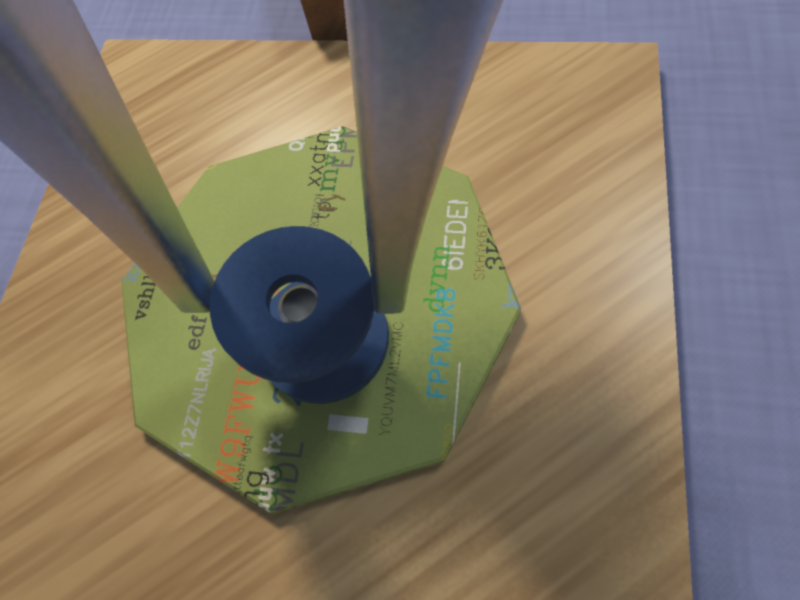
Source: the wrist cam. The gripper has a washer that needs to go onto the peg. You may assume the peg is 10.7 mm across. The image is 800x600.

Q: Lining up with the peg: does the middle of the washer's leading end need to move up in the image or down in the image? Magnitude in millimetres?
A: 1.6 mm up
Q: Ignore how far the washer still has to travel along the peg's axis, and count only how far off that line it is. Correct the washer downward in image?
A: No
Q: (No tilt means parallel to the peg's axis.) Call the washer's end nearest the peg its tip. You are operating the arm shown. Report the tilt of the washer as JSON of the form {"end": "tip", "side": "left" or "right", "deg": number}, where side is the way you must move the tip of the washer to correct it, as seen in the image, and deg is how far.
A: {"end": "tip", "side": "right", "deg": 6}
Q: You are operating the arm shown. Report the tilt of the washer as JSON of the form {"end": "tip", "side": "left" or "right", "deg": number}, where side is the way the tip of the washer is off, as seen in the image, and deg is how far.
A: {"end": "tip", "side": "left", "deg": 6}
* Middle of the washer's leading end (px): (295, 305)
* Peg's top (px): (299, 304)
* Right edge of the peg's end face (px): (317, 303)
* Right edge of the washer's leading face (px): (374, 305)
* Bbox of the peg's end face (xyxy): [281, 287, 317, 321]
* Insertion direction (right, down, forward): [0.10, 0.38, 0.92]
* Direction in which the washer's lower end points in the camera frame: [0.00, 0.37, 0.93]
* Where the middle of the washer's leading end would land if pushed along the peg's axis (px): (299, 310)
